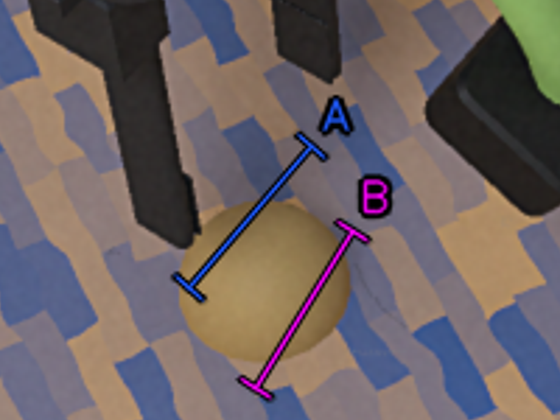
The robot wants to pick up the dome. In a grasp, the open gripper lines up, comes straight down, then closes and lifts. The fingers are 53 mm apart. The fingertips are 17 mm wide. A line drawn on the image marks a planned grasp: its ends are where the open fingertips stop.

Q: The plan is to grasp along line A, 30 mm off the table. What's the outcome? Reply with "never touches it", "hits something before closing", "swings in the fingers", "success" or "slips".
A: never touches it
